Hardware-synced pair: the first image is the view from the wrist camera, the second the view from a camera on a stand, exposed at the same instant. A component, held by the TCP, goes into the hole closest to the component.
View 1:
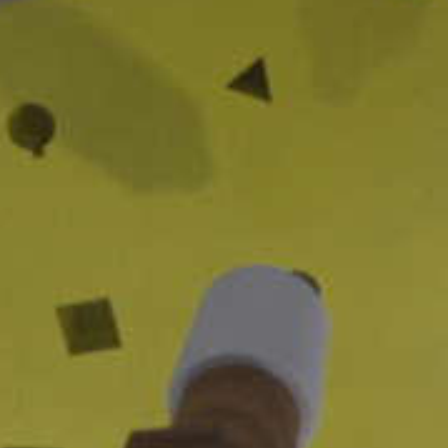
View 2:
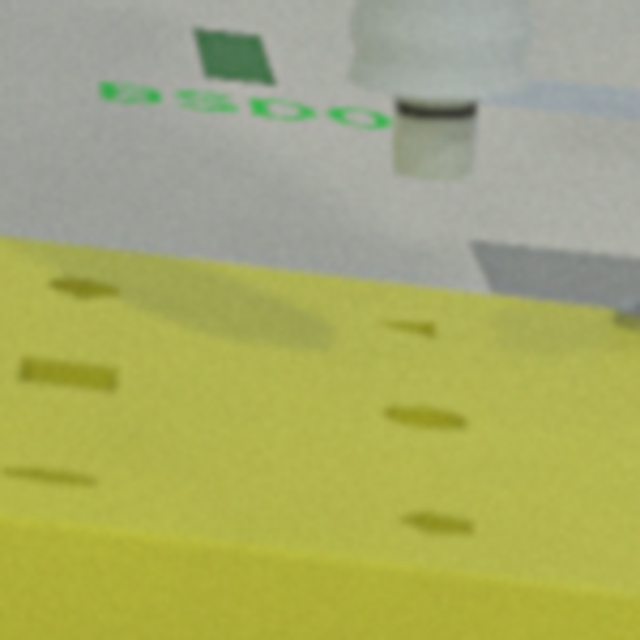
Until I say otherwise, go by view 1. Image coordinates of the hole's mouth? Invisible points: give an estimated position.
(294, 295)
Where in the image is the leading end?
(268, 297)
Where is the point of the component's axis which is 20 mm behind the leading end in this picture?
(248, 381)
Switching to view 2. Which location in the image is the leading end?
(432, 171)
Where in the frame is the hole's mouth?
(425, 417)
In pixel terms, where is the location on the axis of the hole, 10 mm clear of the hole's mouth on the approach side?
(444, 298)
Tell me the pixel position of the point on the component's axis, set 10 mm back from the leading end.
(440, 48)
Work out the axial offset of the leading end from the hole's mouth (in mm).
18.4
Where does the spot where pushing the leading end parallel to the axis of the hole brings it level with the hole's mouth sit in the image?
(399, 389)
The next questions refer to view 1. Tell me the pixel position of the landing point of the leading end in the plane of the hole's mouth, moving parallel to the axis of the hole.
(270, 243)
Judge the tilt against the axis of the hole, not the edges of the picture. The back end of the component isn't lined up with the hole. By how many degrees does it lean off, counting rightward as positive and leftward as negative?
-5°
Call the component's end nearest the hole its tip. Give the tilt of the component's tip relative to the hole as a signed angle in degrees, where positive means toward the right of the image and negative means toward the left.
+5°
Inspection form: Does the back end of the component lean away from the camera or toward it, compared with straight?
The back end leans 2° away from the camera.
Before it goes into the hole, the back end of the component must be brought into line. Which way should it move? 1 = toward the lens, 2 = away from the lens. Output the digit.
1
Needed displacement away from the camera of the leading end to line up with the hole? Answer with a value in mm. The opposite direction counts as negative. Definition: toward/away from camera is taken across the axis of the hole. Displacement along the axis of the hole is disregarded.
7.5
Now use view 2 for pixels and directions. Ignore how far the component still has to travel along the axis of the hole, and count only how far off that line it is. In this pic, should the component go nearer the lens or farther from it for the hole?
Nearer
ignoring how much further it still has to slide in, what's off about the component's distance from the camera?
it's too far
